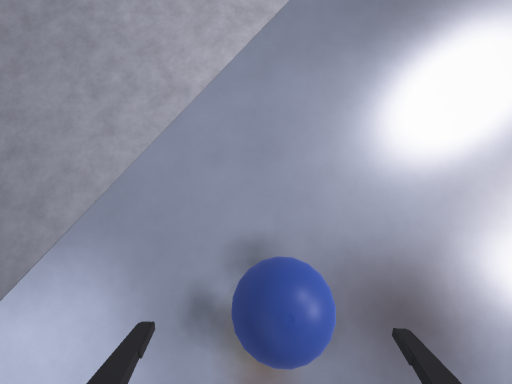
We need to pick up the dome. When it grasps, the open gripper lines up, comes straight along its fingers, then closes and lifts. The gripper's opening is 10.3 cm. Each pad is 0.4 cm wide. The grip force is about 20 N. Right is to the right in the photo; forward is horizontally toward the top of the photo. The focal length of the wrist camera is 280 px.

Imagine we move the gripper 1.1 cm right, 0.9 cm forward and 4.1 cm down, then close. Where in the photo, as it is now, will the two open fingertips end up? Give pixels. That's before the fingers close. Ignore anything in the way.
[199, 291] and [375, 296]

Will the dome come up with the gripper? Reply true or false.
false
